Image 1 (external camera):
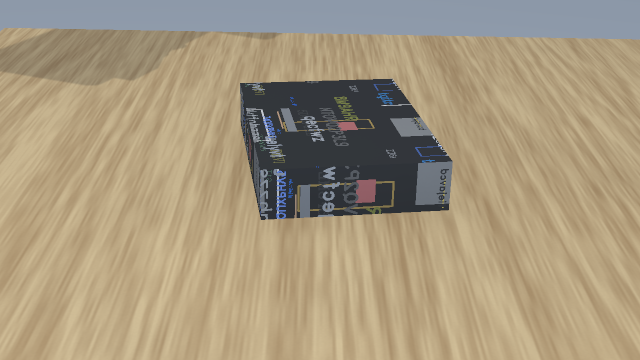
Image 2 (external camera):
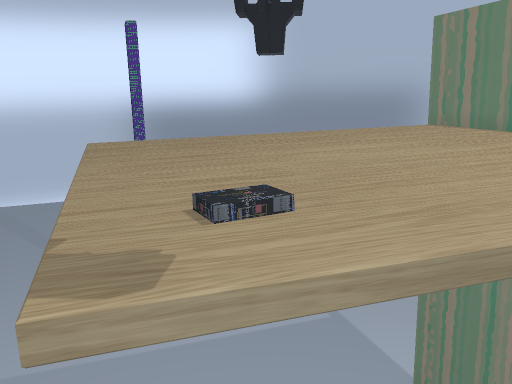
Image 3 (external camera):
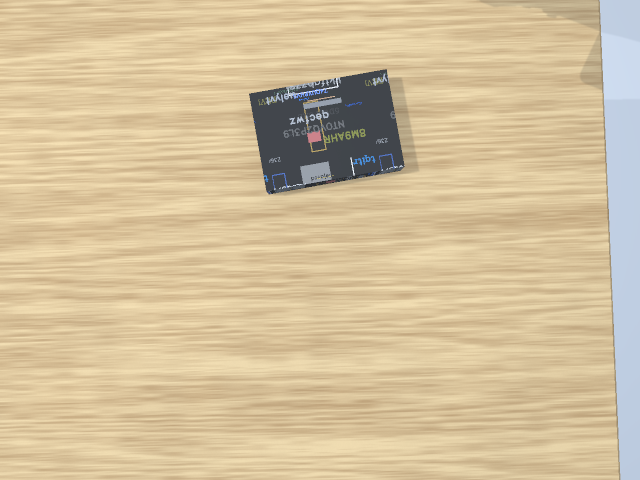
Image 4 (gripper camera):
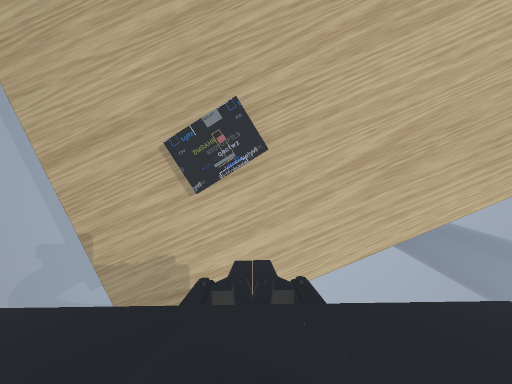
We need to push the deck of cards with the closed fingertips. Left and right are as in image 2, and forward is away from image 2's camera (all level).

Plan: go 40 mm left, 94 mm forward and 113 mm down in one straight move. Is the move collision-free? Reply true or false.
true
